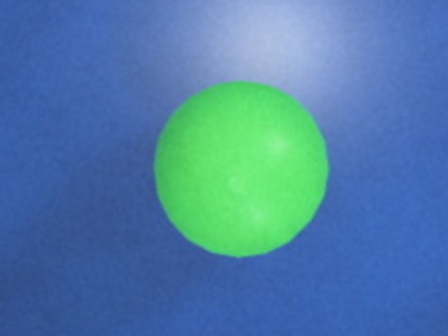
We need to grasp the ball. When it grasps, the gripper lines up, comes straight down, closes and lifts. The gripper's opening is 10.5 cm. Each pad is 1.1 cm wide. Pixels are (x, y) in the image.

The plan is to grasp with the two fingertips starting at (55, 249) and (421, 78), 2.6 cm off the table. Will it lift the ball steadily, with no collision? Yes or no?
Yes
